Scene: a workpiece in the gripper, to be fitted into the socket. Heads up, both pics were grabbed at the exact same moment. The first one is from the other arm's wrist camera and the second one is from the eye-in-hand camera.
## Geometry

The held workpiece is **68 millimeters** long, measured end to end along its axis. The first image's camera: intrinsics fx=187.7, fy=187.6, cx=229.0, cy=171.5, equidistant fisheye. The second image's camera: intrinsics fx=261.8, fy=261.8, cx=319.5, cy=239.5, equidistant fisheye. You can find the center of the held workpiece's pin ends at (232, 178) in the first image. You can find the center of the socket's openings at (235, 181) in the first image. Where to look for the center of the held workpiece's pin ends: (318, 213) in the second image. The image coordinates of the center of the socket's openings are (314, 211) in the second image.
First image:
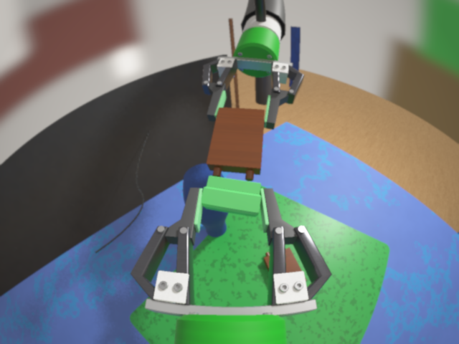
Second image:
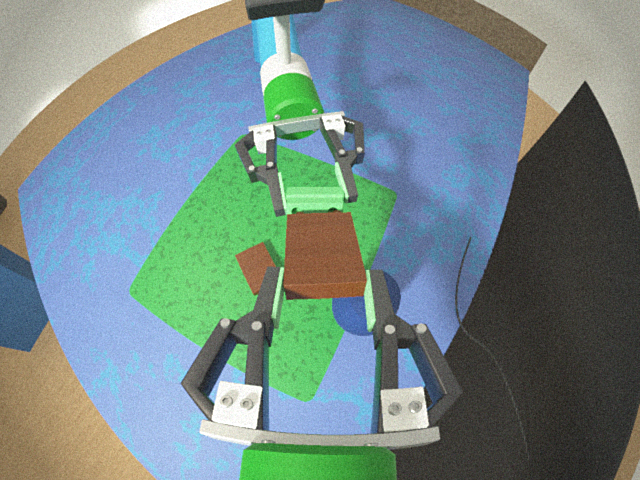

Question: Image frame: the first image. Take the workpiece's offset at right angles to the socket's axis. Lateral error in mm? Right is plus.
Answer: -2.6 mm

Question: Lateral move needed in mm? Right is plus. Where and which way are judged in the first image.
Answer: 2.6 mm

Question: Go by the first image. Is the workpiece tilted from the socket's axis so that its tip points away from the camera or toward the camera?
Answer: toward

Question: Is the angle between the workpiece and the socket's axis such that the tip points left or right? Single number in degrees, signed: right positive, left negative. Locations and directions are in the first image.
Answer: +3

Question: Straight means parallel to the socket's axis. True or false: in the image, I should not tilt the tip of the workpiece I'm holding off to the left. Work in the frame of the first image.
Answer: False

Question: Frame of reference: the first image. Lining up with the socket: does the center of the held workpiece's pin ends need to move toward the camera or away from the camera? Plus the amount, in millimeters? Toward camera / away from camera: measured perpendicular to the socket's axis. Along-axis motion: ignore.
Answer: toward, 0.5 mm

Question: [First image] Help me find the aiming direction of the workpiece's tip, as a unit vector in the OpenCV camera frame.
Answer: [-0.14, 0.92, -0.37]

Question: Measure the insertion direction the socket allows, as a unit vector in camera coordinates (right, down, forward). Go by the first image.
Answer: [-0.18, 0.93, -0.31]

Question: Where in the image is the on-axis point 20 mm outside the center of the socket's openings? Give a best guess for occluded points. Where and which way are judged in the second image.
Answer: (314, 228)

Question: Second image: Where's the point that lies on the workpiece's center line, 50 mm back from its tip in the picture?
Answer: (323, 266)

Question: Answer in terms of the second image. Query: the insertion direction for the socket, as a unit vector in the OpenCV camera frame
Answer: [-0.01, -0.64, 0.77]

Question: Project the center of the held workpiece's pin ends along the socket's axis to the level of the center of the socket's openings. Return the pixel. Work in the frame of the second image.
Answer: (318, 212)

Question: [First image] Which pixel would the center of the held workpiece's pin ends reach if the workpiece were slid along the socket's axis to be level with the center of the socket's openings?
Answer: (232, 181)
